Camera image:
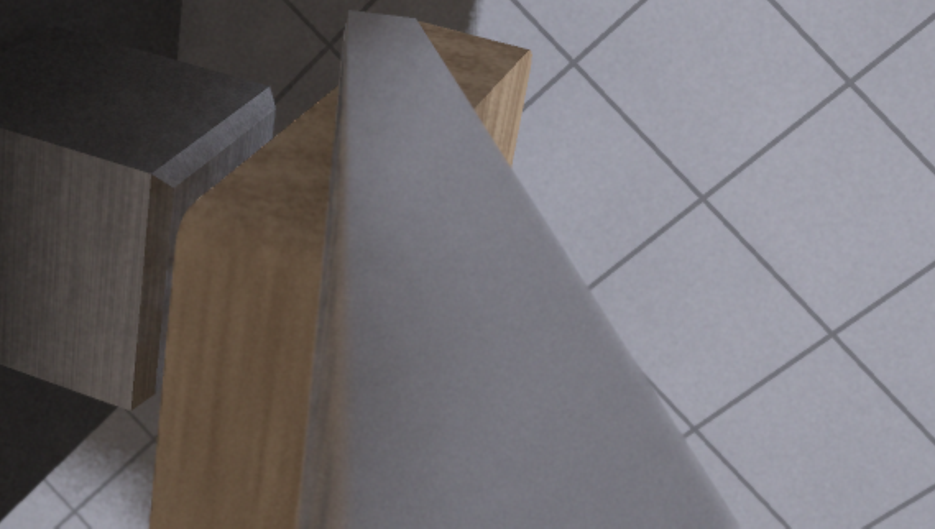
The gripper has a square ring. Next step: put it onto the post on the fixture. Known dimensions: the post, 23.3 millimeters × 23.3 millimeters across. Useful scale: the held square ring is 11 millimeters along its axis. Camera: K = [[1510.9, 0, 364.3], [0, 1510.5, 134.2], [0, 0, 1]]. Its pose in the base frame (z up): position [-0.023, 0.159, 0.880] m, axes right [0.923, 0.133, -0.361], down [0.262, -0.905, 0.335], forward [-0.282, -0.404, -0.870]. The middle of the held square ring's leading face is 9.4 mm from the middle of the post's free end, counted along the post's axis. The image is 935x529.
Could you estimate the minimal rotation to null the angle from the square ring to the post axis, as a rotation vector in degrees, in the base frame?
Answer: [0, 0, 0]

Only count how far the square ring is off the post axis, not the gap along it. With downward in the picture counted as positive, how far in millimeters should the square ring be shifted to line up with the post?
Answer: -7 mm

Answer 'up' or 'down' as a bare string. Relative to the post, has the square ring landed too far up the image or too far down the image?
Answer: down

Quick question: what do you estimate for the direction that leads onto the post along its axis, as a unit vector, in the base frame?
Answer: [-1.00, 0.00, 0.00]

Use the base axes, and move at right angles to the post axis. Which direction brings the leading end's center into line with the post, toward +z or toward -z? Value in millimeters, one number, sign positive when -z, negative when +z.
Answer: 4

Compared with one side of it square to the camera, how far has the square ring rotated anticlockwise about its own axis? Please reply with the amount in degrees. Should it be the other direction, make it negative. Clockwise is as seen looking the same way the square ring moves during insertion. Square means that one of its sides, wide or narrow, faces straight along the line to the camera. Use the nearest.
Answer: 34.1

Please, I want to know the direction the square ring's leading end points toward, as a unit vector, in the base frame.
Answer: [-1.00, 0.00, 0.00]

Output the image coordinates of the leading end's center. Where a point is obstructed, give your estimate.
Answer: [286, 356]

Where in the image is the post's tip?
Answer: [217, 246]

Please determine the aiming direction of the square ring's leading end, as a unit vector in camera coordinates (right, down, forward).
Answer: [-0.92, -0.26, 0.28]

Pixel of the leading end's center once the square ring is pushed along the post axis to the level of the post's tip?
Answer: [192, 324]
